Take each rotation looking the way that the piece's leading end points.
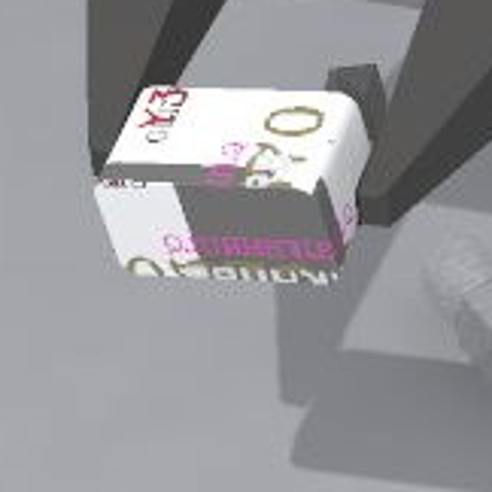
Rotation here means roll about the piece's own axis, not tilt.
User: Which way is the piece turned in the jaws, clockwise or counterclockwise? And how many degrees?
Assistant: 10° clockwise
